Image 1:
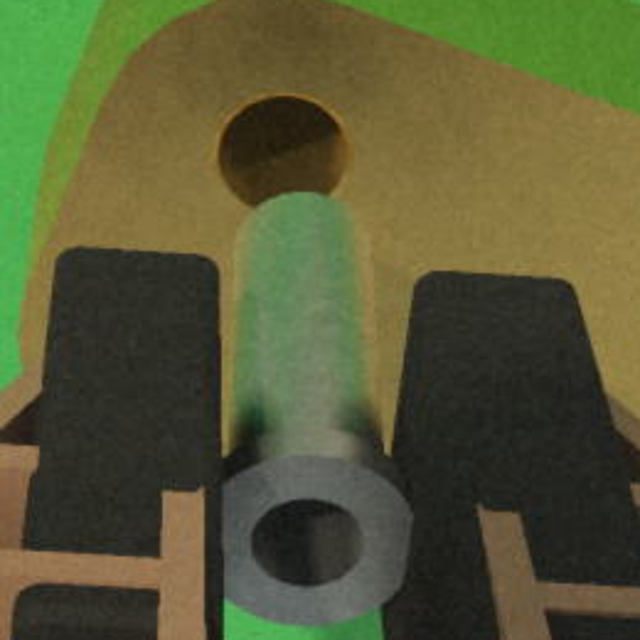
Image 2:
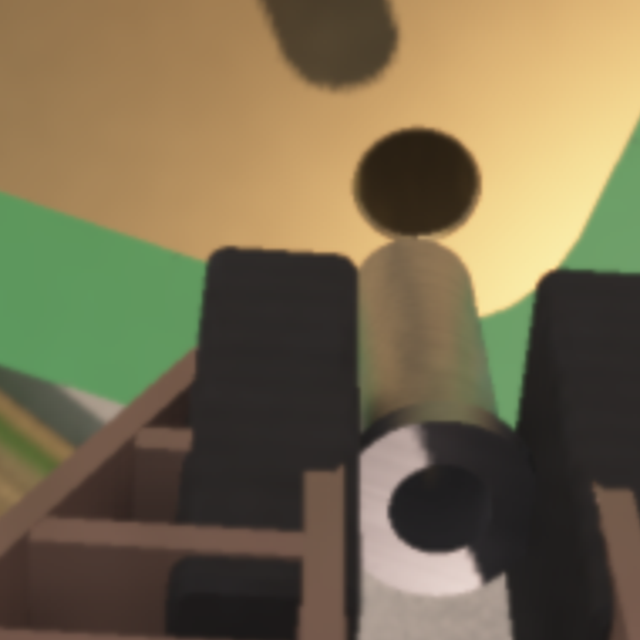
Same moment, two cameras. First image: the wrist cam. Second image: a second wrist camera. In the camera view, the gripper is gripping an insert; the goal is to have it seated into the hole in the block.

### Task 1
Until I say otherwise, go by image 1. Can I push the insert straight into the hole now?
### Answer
Not yet. Swing the insert's tail end 4° nearer to the camera, pivoting on its tip. Move the insert 0.7 mm to the left and 0.7 mm further from the camera. Then slide it straight in.
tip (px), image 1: (302, 251)
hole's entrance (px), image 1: (282, 158)
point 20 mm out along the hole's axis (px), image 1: (294, 329)
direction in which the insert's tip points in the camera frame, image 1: [0.03, -0.59, 0.81]
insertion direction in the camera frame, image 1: [0.00, -0.53, 0.85]
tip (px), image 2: (412, 295)
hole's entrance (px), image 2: (417, 186)
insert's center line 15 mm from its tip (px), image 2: (427, 416)
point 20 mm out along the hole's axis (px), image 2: (427, 345)
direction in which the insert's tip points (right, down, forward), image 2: [-0.02, -0.47, 0.88]
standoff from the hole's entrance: 12.9 mm
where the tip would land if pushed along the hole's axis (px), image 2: (406, 196)
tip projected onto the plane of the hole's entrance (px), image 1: (294, 146)
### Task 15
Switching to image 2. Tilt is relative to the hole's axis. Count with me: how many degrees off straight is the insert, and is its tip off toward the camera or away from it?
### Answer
4 degrees, away from the camera.
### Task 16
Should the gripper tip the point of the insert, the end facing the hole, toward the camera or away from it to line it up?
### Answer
Toward the camera
